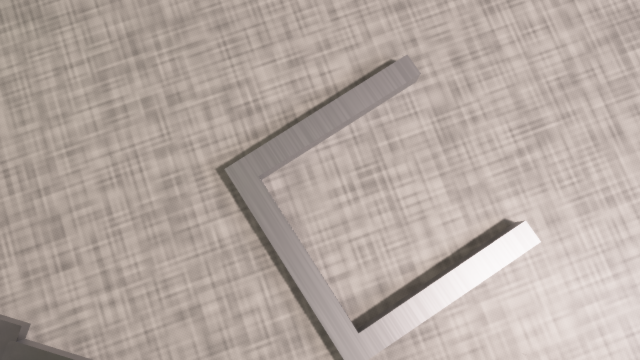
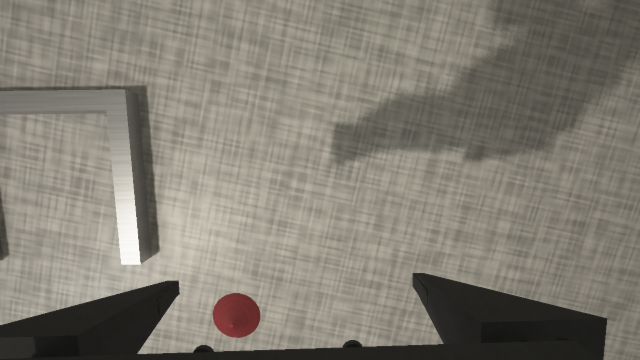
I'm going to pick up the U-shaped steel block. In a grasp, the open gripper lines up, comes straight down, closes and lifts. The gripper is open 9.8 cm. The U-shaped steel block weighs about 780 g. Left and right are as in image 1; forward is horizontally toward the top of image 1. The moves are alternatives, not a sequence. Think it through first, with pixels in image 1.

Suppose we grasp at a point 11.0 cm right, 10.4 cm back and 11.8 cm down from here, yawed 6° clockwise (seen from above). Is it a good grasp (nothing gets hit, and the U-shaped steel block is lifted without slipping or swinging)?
Open fingertips: [376, 9] and [447, 132]
Their height above the table: 0.9 cm
Way in: clear.
The fingers overlap it by 0.7 cm from their tips.
Width at the pads: 1.5 cm
Once gripped, the pads press on it head-on.
Weight: about 780 g
Center of mass: [355, 221], 11.0 cm horizontally from the middle of where it's gripped
That's more twist than the pads can resist.
Answer: No

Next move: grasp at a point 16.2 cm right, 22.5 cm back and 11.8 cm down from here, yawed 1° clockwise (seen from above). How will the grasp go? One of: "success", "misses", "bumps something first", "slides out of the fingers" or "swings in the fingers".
Open fingertips: [453, 186] and [544, 318]
Their height above the table: 0.9 cm
Way in: clear.
The fingers overlap it by 0.7 cm from their tips.
Width at the pads: 1.5 cm
Once gripped, the pads press on it head-on.
Weight: about 780 g
Center of mass: [355, 221], 9.2 cm horizontally from the middle of where it's gripped
That's more twist than the pads can resist.
Answer: swings in the fingers
